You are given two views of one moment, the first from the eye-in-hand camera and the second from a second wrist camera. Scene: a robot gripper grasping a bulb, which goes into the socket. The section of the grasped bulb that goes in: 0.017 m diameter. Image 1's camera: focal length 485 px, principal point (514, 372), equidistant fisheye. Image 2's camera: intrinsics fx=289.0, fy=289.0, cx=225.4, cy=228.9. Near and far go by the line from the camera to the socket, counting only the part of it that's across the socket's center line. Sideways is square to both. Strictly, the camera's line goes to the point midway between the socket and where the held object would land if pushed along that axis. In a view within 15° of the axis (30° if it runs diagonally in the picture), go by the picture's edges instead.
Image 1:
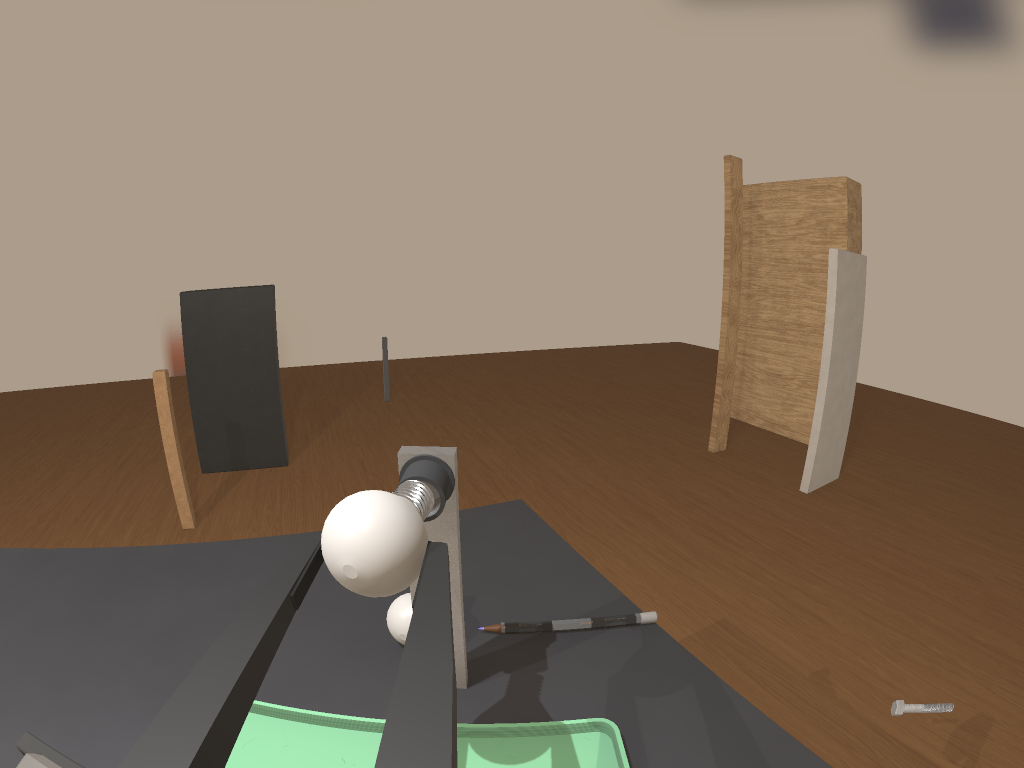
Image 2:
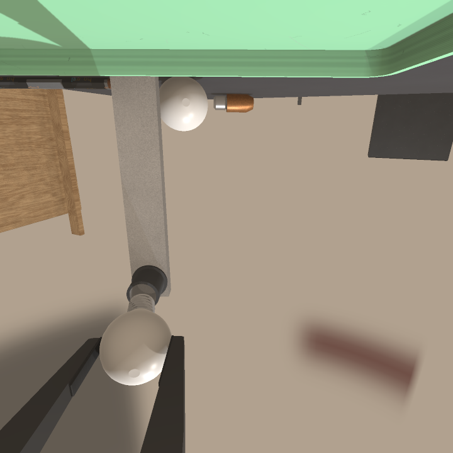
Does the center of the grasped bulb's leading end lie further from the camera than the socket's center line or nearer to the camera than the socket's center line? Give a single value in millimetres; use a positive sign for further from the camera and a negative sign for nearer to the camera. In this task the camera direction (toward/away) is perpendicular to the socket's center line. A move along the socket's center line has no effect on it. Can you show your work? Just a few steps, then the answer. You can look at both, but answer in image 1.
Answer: Image 1: leading end at (416, 497), socket at (419, 499)
Image 2: leading end at (142, 304), socket at (142, 295)
Let g be the gap along the axis, d the offset away from image 1's camera, and s the offset to the right in image 1
s ≈ -1.7 mm
In image 1 it looks -0.3 mm out along the axis: 0.48 g + 0.88 d + 0.01 s = -0.3
In image 2 it looks 5.0 mm out along the axis: 0.58 g - 0.81 d + 0.06 s = 5.0
Solving: g = 4.7 mm, d = -2.9 mm
=> -2.9
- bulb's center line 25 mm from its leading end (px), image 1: (391, 525)
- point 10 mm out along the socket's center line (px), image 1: (415, 510)
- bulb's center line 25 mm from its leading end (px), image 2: (139, 328)
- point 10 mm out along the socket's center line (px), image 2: (138, 304)
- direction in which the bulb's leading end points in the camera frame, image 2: [-0.20, -0.34, 0.92]
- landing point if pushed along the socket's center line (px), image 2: (143, 300)
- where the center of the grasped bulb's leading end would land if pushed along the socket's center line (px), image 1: (418, 492)

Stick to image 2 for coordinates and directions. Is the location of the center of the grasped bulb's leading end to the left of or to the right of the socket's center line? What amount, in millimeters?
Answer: 1.9 mm right

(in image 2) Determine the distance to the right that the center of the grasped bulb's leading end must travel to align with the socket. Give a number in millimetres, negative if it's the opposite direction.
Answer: -1.9

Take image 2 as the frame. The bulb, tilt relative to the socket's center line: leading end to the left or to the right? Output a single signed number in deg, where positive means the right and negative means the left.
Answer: -10
